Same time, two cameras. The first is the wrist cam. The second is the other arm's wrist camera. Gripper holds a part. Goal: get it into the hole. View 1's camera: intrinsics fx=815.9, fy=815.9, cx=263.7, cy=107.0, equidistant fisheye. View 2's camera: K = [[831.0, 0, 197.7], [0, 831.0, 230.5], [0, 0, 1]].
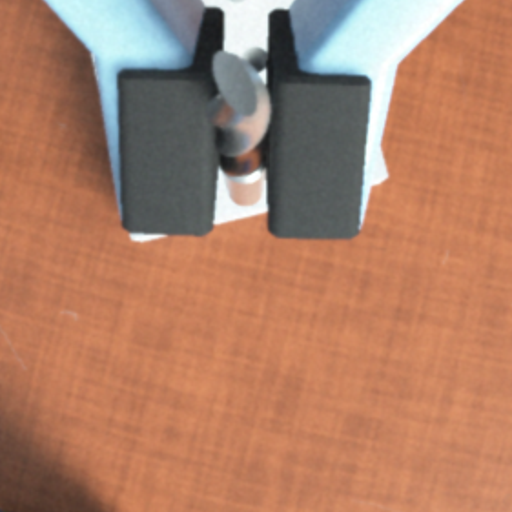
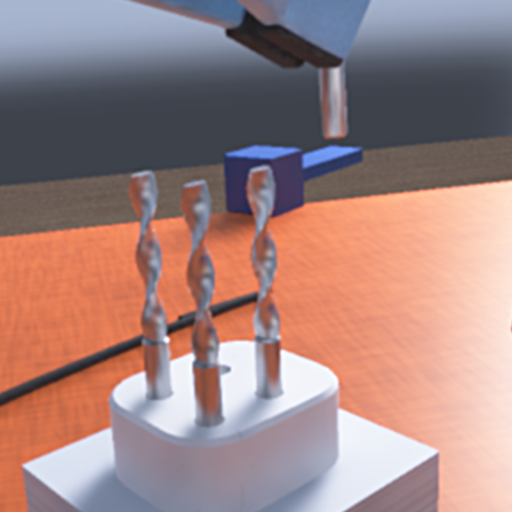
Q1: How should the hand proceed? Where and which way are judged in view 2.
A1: Tilt the part's top 2.1 degrees right, pivoting on its leading end. Shift the part 25.3 mm left and 14.2 mm to the near side. Then slide it straight in.
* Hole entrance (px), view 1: (255, 59)
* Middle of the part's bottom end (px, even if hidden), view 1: (245, 189)
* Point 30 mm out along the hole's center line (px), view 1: (252, 13)
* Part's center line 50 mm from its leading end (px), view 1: (237, 106)
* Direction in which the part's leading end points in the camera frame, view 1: [-0.01, 0.22, 0.98]
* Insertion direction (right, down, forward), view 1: [0.00, 0.19, 0.98]
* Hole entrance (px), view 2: (218, 369)
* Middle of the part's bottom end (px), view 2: (335, 136)
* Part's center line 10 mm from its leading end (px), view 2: (332, 86)
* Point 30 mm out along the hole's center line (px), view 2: (209, 226)
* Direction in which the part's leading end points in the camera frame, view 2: [0.10, 0.96, 0.26]
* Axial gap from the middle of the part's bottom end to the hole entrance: 44.0 mm
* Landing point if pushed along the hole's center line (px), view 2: (339, 339)
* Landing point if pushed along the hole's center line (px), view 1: (251, 209)
